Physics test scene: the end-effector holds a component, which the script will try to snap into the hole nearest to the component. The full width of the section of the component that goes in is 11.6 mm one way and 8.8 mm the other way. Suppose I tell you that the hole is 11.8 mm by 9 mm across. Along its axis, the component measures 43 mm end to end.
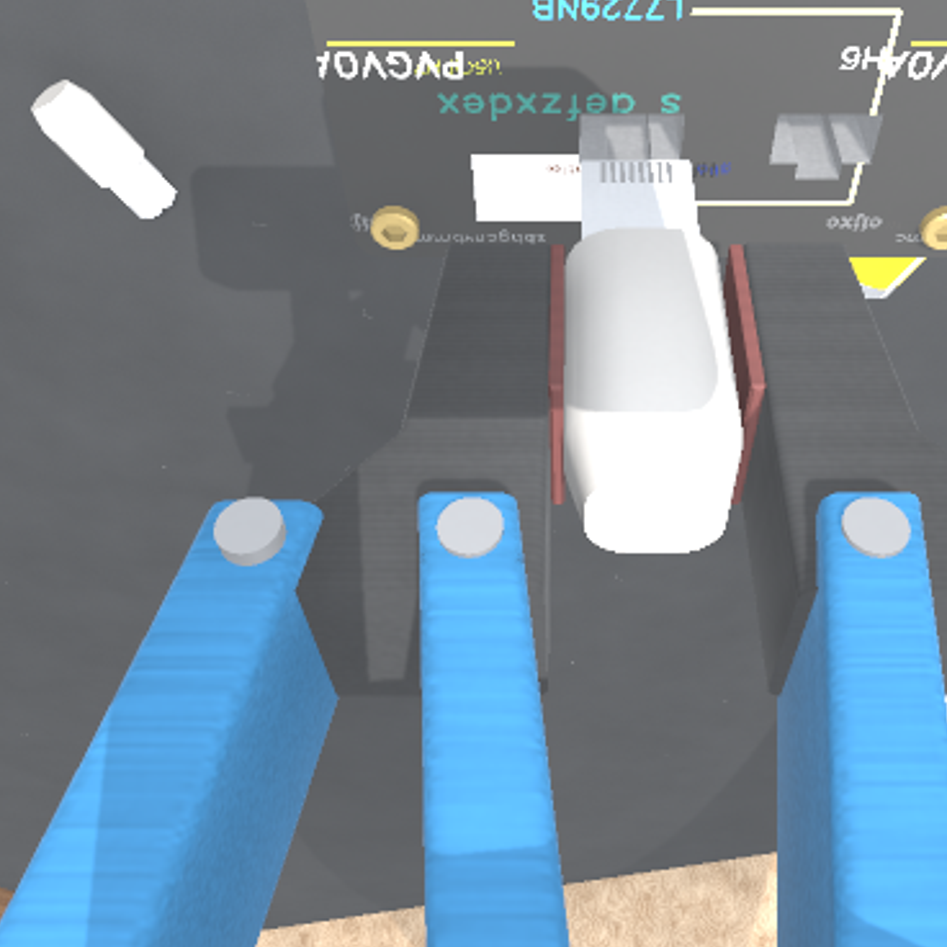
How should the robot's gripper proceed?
It's lined up and straight, so guide it straight in.
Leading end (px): (634, 184)
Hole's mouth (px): (631, 139)
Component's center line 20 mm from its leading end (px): (642, 314)
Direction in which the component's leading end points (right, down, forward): [0.00, -0.74, 0.67]

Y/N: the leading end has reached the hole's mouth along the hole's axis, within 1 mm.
No
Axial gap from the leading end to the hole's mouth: 8.3 mm
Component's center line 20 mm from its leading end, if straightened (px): (642, 314)
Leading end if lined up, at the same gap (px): (634, 184)
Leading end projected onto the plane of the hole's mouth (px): (631, 139)
